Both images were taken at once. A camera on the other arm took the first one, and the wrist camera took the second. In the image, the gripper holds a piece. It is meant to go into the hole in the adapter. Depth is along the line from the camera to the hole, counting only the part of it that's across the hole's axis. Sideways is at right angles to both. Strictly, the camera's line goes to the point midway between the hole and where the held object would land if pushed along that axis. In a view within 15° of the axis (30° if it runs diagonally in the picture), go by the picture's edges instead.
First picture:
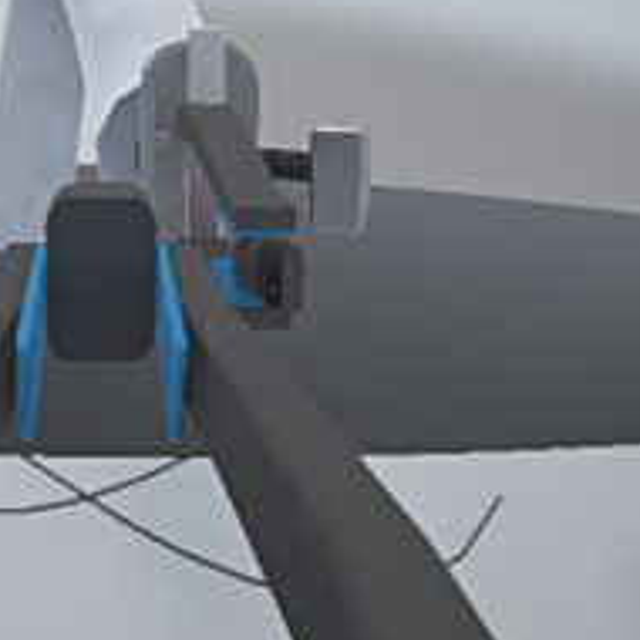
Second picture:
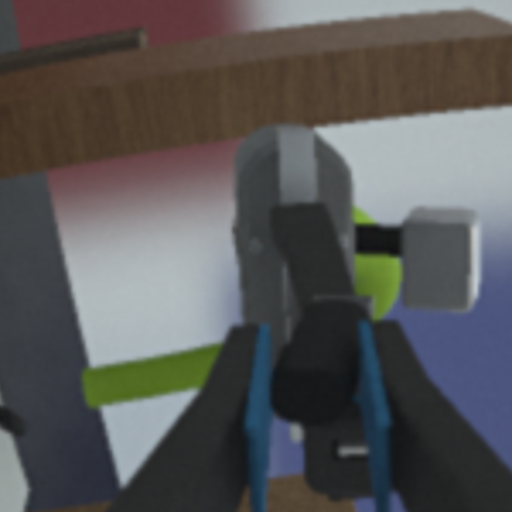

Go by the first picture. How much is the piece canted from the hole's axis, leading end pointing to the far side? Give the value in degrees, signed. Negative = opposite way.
-8

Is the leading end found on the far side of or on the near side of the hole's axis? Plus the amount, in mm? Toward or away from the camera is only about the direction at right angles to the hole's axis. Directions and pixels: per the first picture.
far side, 17.3 mm

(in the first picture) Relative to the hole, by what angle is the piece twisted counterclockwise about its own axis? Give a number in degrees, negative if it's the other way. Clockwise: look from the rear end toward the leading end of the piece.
0
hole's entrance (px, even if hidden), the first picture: (116, 265)
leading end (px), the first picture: (292, 280)
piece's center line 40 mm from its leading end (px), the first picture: (256, 264)
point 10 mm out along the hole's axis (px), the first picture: (115, 253)
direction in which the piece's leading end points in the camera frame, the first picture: [0.00, 0.12, -0.99]
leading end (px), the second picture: (344, 305)
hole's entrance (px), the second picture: (360, 449)
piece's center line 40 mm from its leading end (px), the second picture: (315, 379)
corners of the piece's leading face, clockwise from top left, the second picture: (314, 294), (373, 295), (373, 316), (315, 315)
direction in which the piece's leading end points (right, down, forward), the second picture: [0.16, -0.38, 0.91]
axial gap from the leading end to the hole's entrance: 1.1 mm
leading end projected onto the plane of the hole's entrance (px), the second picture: (343, 304)
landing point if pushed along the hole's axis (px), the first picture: (293, 281)
